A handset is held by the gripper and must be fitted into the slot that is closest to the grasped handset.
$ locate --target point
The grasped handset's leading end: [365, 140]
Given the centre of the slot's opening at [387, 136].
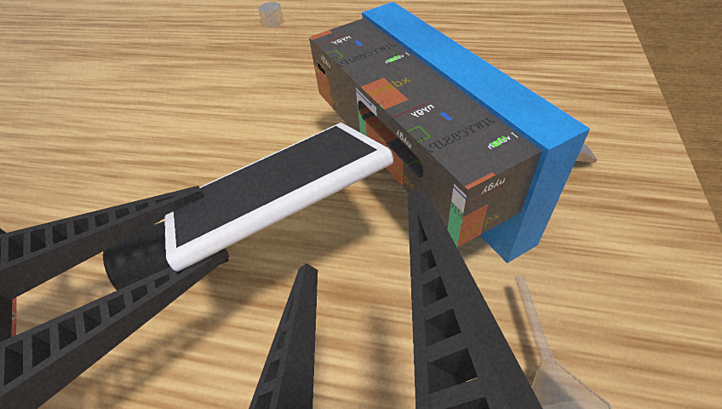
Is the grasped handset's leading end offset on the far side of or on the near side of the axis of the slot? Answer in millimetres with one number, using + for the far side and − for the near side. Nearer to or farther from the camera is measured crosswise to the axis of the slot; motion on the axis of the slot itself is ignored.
-1.8

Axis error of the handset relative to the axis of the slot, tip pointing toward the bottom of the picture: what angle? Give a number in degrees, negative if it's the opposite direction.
-1.8

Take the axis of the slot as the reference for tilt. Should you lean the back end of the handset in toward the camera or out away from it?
toward

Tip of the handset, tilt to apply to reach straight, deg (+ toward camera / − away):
-1.7°

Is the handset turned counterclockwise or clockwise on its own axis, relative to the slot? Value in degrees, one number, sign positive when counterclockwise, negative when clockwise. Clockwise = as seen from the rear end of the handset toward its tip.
+21.1

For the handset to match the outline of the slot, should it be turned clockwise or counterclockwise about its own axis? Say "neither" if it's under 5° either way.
clockwise

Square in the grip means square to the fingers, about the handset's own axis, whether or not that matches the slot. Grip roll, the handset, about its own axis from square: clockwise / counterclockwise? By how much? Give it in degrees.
21.1° counterclockwise

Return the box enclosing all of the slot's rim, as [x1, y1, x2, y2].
[358, 100, 422, 177]

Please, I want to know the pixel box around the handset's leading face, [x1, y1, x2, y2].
[343, 124, 393, 159]

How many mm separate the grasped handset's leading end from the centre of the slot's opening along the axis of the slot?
13.5 mm

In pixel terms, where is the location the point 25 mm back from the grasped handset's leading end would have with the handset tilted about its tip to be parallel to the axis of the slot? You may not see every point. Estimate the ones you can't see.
[323, 158]

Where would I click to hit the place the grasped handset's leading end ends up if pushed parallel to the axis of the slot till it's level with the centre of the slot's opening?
[386, 131]
